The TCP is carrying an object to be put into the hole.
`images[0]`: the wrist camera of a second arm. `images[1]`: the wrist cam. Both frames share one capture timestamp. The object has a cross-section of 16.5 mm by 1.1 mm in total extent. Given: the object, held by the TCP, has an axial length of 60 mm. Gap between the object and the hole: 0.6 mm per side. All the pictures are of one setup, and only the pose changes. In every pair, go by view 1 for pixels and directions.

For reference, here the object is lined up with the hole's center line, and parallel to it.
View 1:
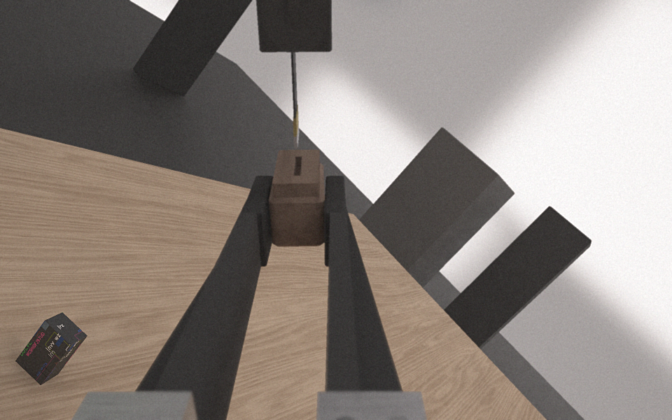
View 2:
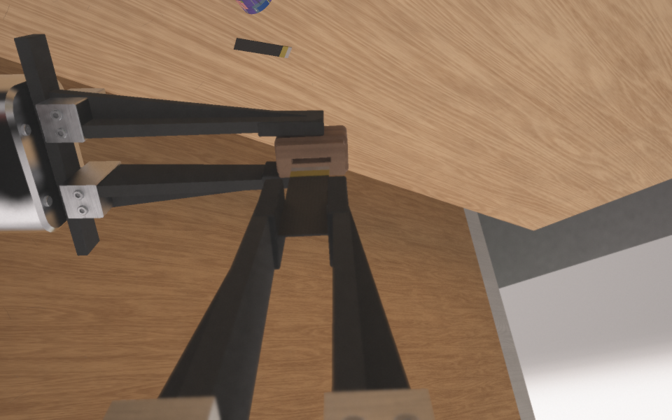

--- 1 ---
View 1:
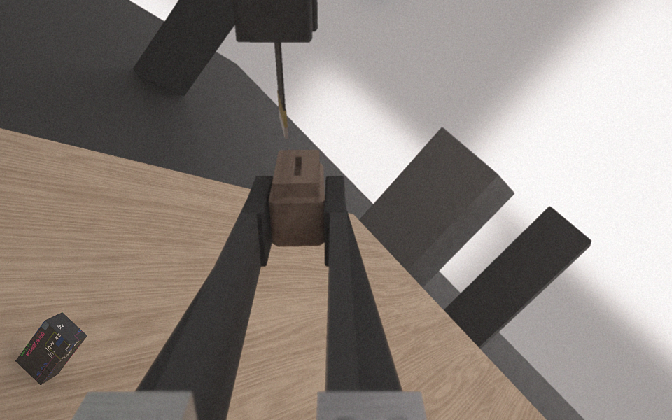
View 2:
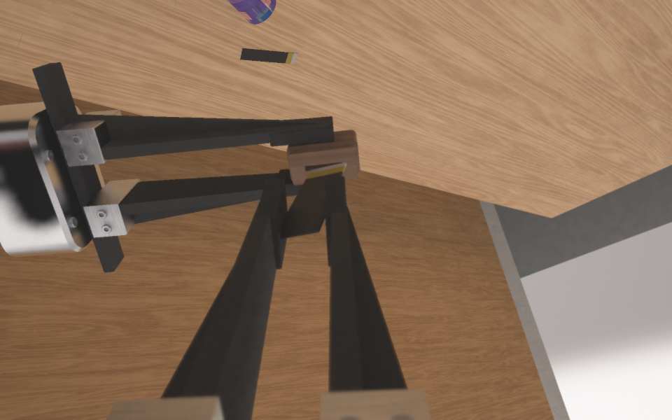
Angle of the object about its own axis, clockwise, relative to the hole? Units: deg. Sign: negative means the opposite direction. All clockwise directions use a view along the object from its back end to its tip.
-10

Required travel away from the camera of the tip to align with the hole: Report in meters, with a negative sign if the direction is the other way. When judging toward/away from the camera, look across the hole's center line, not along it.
-0.003

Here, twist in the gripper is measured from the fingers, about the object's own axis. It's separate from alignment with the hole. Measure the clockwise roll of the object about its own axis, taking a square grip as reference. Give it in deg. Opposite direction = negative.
-14

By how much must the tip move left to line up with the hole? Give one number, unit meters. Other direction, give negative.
-0.004
